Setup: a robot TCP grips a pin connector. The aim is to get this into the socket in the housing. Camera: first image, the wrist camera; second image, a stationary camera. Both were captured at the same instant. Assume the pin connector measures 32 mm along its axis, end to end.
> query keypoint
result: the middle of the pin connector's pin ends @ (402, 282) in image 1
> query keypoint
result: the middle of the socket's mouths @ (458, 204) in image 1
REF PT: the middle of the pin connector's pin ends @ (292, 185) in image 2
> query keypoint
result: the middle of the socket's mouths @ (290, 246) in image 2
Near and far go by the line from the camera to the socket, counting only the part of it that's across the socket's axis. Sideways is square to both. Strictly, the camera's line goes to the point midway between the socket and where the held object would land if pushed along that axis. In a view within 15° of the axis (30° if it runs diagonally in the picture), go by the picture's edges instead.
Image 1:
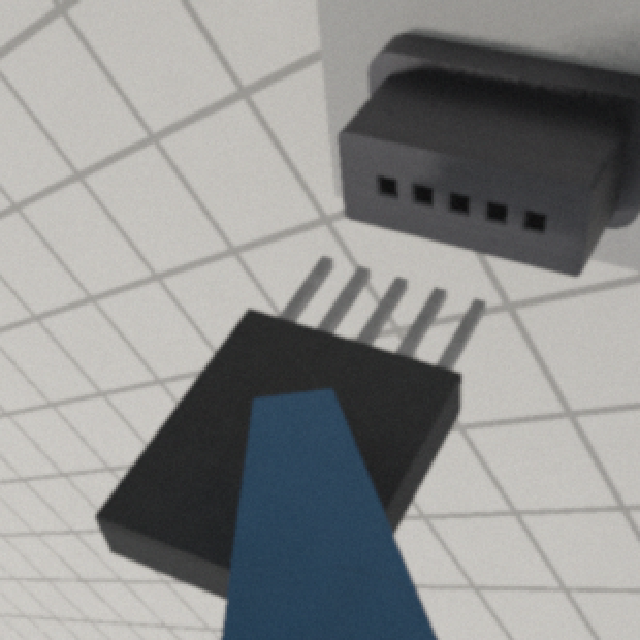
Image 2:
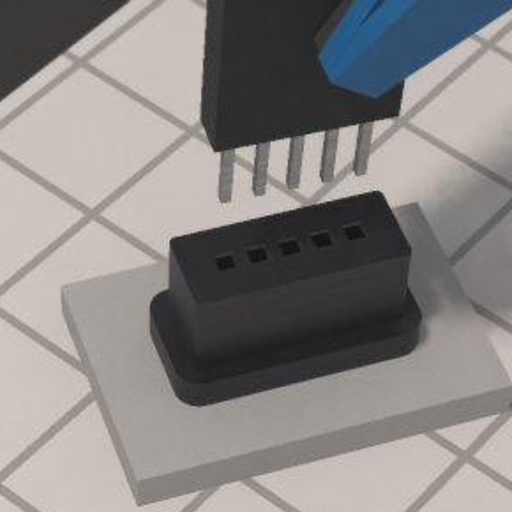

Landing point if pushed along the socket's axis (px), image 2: (287, 255)

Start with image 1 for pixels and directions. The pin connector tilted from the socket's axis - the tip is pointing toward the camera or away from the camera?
Toward

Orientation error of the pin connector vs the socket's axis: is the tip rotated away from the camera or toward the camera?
Toward
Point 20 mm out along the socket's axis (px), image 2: (301, 103)

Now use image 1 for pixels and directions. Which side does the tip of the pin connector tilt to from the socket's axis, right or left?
Left
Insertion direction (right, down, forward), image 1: [0.46, -0.72, 0.52]
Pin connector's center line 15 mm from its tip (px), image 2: (304, 76)
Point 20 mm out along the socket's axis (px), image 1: (357, 350)

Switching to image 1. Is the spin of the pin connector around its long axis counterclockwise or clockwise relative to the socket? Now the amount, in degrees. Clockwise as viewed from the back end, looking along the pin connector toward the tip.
1° clockwise
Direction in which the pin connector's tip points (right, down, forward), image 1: [0.44, -0.75, 0.49]

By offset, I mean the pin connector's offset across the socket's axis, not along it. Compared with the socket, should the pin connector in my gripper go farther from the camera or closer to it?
It should go closer to the camera.

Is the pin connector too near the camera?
No
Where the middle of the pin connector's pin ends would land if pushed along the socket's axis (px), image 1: (450, 212)

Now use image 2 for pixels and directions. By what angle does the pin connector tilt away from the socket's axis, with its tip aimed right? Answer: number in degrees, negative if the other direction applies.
-2

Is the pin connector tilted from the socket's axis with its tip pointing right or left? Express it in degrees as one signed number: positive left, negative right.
2

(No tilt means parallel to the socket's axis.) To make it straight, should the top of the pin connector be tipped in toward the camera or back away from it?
It should be tipped 2 degrees back away from the camera.

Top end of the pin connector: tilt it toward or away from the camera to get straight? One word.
away
